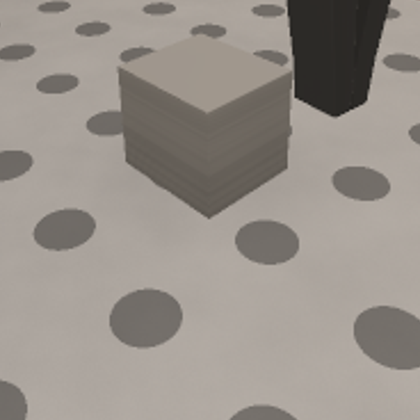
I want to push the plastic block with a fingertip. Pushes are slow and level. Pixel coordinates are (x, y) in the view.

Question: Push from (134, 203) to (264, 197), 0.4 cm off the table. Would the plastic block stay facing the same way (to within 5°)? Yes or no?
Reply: No

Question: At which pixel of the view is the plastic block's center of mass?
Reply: (204, 118)

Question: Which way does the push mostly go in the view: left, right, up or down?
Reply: right
